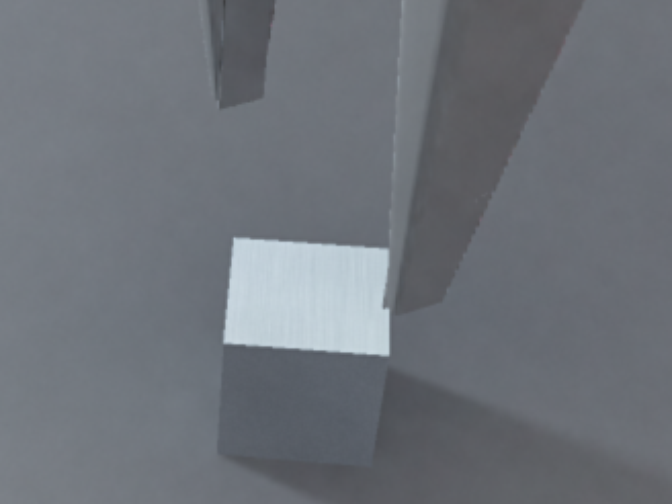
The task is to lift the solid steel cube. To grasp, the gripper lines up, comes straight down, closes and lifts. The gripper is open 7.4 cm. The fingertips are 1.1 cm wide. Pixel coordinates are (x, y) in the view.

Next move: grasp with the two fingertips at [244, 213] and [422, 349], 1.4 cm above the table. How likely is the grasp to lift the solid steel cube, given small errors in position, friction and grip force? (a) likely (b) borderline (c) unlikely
c
